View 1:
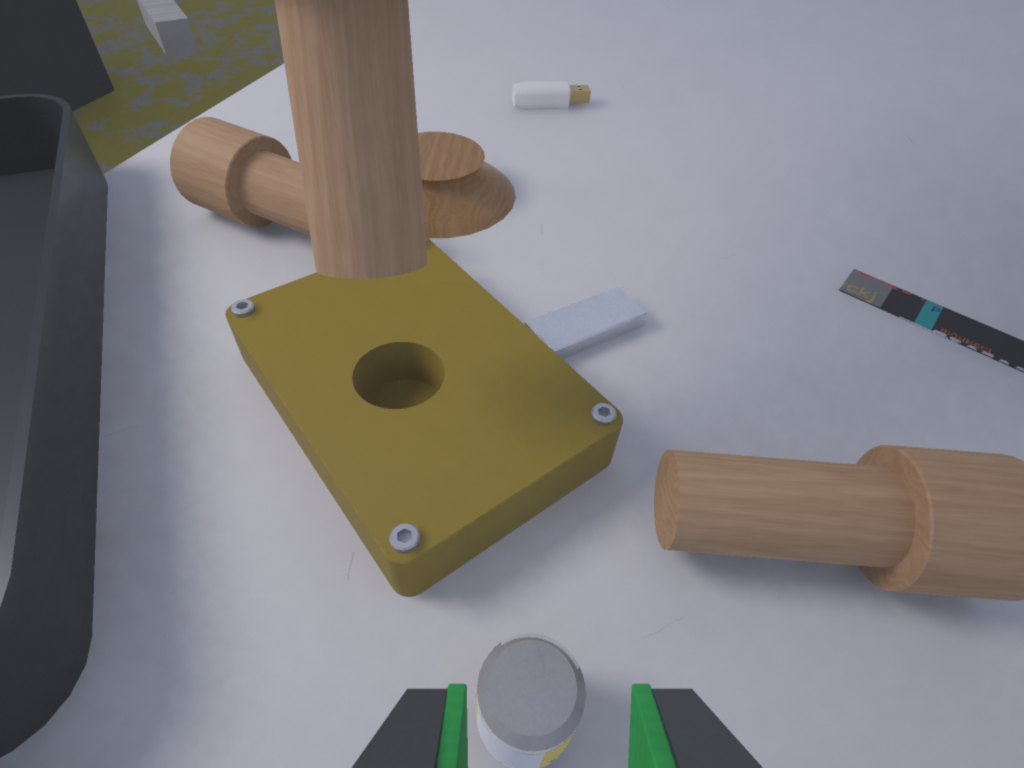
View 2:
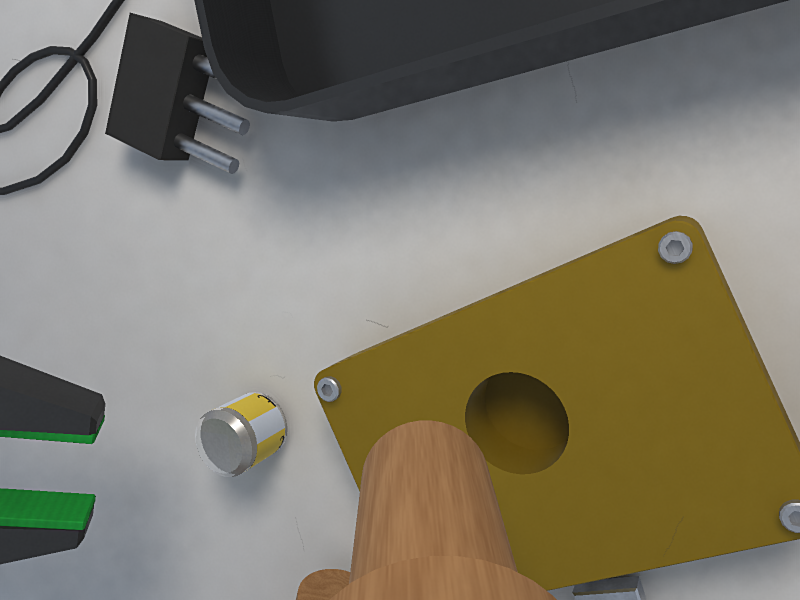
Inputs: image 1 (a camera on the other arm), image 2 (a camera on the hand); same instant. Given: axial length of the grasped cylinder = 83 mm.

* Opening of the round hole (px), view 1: (398, 373)
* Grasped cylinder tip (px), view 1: (372, 265)
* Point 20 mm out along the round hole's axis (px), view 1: (391, 321)
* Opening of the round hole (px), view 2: (515, 423)
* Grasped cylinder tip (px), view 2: (425, 480)
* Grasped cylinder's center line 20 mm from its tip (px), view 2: (429, 536)
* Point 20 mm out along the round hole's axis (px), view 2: (491, 453)
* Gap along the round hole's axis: 43.0 mm
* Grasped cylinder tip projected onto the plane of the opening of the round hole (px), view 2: (490, 410)
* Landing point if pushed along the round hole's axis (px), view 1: (391, 391)

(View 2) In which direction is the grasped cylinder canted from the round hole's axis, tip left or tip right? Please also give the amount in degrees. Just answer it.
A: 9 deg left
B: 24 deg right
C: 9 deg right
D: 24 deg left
D

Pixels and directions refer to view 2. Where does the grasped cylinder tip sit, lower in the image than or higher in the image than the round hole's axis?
Higher

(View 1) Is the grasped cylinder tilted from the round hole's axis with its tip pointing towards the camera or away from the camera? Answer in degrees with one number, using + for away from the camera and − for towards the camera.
-24

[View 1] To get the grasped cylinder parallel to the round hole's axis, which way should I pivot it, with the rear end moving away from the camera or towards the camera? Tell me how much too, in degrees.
24 deg towards
